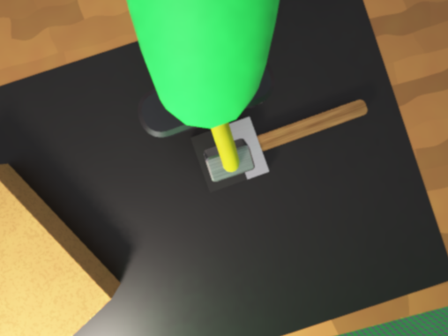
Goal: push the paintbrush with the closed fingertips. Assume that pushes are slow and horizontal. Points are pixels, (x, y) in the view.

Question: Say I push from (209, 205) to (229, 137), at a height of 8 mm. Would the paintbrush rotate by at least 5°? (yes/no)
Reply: yes
